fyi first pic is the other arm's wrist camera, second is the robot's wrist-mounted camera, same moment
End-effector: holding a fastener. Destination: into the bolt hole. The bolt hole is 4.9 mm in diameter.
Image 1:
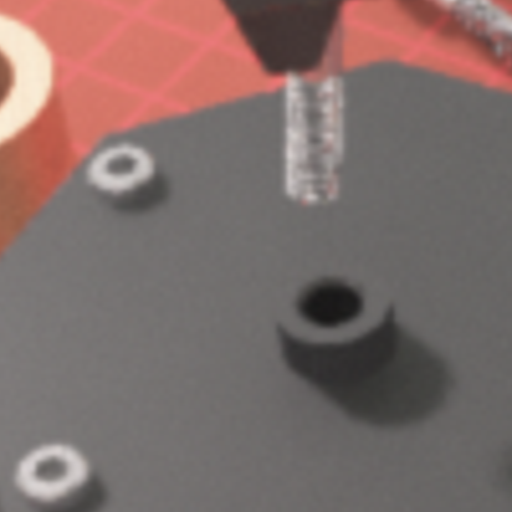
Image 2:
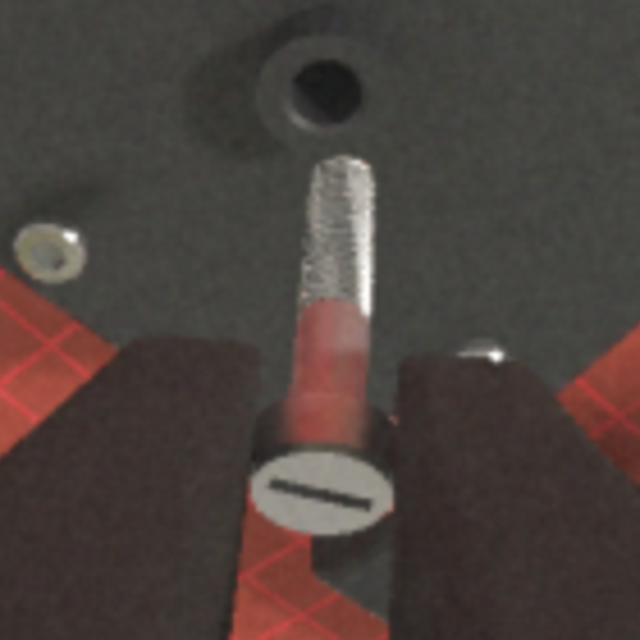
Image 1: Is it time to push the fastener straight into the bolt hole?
No. Swing the fastener's tail end 9° left, pivoting on its leading end. Shift the fastener 1.6 mm towards the camera. Then guide it straight in.
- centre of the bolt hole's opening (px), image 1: x=331, y=301
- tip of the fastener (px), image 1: x=312, y=189
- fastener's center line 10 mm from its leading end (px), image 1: x=316, y=87
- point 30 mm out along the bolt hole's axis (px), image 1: x=277, y=2
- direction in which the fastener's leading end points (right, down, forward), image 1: [-0.13, 0.65, 0.75]
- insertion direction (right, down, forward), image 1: [0.03, 0.63, 0.78]
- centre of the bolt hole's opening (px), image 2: x=325, y=97
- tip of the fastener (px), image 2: x=343, y=180
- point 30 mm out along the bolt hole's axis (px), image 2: x=296, y=377
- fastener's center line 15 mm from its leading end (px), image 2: x=330, y=361
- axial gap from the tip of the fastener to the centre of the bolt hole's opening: 10.5 mm
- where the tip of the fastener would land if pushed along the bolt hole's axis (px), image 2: x=349, y=100
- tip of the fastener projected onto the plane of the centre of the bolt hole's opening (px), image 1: x=330, y=287
